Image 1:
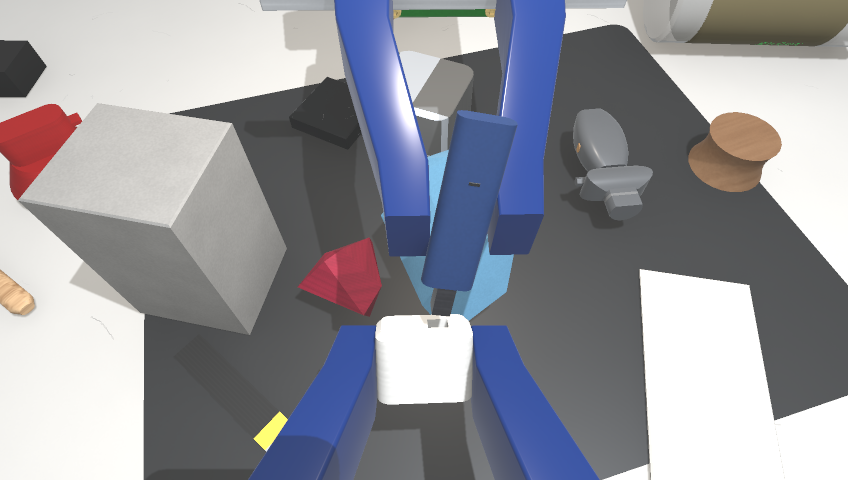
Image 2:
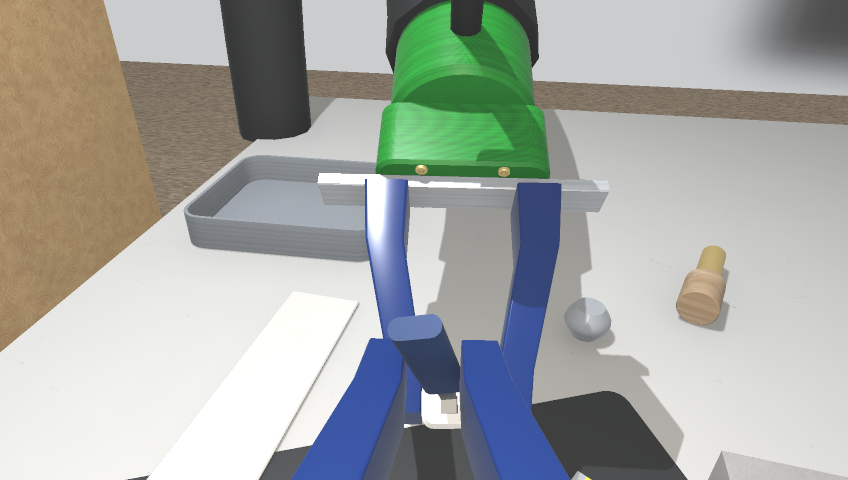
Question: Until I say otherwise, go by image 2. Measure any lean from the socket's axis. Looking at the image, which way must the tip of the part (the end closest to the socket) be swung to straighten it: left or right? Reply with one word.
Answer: left

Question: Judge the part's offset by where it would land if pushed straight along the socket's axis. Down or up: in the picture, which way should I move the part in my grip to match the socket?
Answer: down

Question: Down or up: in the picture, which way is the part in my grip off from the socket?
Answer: up

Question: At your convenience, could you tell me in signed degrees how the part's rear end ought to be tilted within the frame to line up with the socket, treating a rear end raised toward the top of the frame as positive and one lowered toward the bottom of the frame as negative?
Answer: -15°

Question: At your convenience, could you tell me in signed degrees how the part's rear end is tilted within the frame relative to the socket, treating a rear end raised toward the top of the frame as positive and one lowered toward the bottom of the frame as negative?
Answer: +15°
